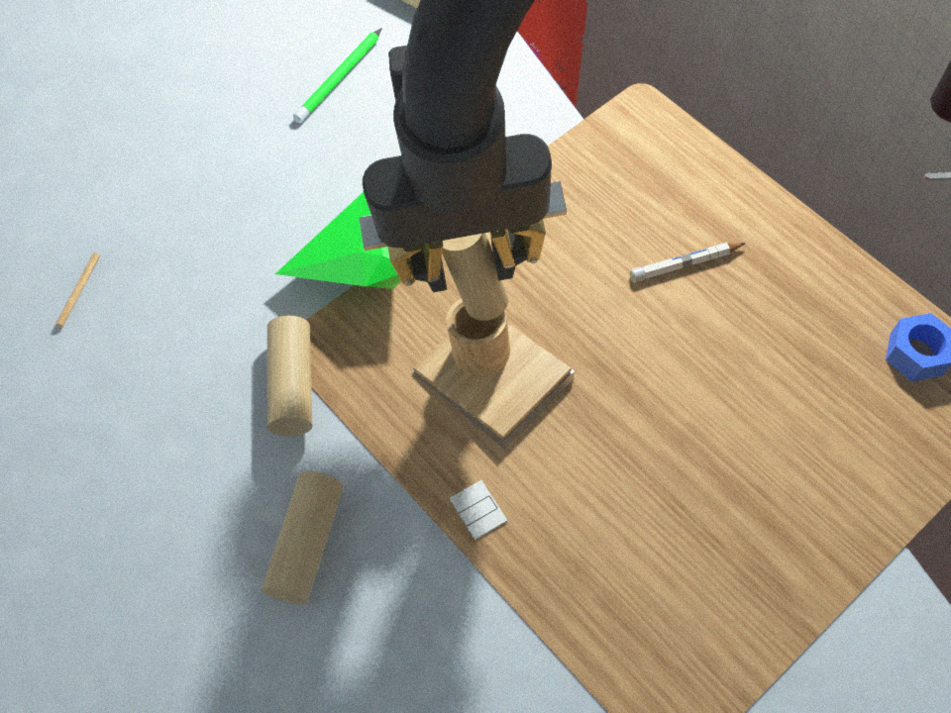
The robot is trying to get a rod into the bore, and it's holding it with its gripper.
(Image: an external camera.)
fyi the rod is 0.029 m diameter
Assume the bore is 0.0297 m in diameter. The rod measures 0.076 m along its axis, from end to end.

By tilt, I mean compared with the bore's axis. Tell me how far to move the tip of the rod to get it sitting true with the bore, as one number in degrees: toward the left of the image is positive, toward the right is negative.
8°

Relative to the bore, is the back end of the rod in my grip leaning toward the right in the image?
No

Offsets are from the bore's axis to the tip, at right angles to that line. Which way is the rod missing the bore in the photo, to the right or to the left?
It's missing it to the right.

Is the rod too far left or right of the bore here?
right

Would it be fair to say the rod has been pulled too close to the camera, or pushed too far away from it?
pushed

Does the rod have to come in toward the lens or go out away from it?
in

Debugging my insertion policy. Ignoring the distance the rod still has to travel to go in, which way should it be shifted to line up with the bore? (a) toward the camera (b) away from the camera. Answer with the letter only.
a
